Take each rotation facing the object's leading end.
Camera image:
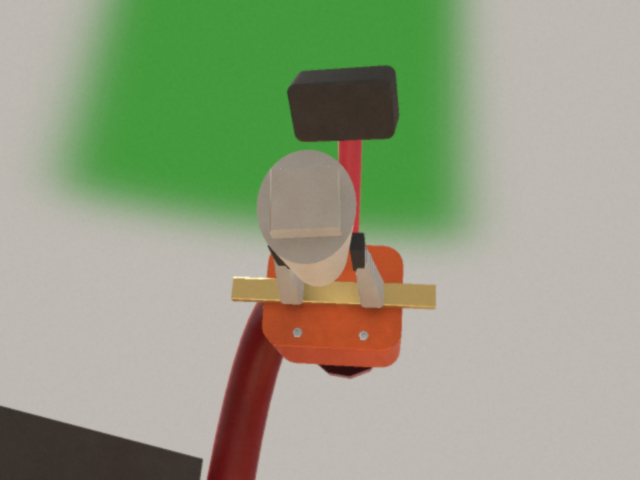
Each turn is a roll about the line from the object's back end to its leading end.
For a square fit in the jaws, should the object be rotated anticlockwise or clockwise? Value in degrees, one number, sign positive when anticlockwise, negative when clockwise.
-4.9

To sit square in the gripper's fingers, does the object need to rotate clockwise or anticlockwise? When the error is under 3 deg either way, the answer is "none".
clockwise
